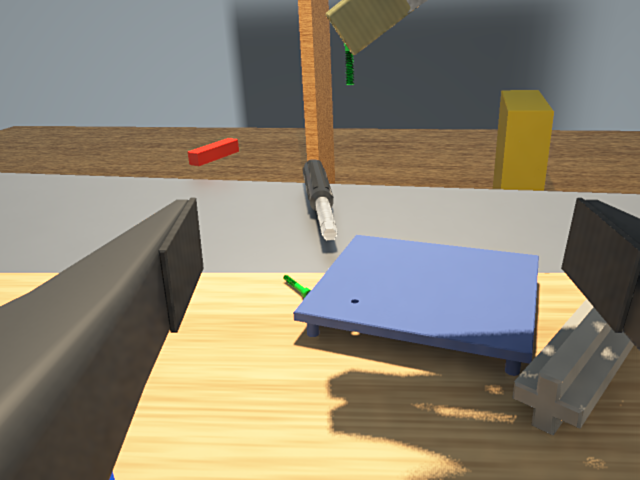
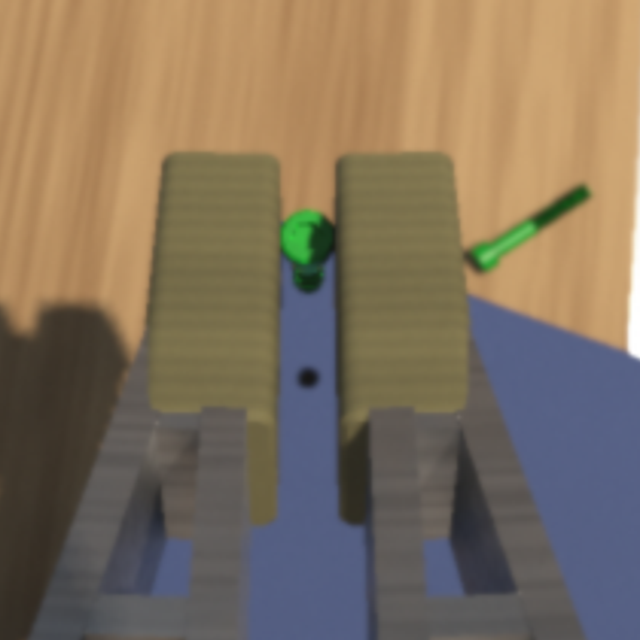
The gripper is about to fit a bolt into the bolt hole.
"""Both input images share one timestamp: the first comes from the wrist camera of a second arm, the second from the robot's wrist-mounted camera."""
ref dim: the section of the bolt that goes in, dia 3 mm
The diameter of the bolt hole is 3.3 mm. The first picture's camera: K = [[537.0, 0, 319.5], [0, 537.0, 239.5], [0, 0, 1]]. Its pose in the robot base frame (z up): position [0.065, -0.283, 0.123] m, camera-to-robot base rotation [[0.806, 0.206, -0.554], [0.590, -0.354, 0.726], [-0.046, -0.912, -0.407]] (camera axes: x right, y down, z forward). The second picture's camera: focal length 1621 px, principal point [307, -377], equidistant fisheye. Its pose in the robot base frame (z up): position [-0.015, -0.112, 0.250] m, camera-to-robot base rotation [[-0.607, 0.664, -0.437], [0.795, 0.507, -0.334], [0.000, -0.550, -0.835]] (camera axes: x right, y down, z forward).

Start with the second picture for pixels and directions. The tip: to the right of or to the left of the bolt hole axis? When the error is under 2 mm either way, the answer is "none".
none
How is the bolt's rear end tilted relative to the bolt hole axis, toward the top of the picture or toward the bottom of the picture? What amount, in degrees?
0 deg
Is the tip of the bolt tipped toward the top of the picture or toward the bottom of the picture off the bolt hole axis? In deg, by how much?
0 deg
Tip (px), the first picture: [350, 84]
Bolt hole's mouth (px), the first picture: [354, 301]
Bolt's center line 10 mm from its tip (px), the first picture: [349, 52]
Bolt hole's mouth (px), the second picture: [308, 377]
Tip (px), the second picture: [308, 279]
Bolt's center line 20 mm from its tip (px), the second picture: [307, 237]
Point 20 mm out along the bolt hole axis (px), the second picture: [308, 361]
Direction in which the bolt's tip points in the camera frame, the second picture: [0.00, 0.55, 0.84]
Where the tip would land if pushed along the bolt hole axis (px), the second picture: [308, 378]
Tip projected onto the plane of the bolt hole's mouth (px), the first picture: [355, 301]
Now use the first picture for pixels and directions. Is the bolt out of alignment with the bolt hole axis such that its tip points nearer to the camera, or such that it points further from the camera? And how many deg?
0 deg
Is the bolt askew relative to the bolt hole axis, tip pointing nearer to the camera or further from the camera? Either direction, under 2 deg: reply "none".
none
